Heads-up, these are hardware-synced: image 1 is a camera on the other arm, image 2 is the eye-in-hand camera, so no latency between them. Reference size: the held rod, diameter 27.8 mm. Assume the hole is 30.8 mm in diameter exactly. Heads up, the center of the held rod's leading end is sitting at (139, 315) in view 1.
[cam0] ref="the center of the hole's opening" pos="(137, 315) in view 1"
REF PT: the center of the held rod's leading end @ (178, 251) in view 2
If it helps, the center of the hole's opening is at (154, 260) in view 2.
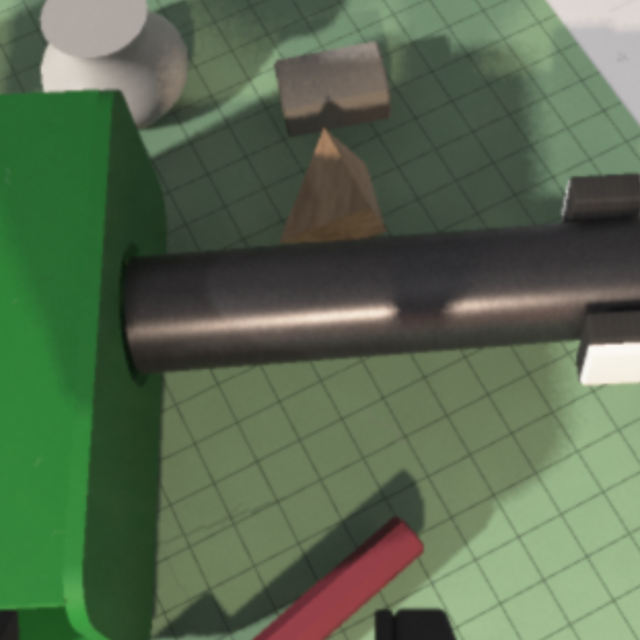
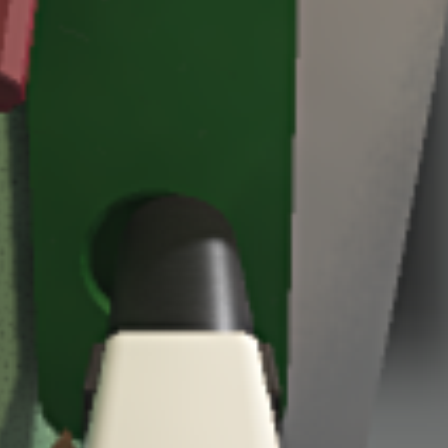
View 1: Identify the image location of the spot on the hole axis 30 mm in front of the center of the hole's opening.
(261, 308)
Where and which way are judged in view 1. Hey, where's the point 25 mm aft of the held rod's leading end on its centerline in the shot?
(245, 307)
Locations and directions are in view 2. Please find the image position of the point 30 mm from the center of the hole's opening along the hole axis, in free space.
(150, 304)
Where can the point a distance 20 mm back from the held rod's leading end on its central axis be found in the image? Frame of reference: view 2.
(178, 280)
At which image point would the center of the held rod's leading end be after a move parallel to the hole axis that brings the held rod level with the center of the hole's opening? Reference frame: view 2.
(178, 249)
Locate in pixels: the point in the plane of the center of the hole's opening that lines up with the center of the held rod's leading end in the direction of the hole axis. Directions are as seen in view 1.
(131, 315)
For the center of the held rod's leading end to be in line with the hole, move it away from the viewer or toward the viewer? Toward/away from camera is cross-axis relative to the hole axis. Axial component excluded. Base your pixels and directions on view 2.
Away
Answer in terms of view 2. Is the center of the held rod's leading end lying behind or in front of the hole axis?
In front
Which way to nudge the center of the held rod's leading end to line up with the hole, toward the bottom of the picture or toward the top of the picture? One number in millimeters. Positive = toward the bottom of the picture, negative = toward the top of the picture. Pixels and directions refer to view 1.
-0.1
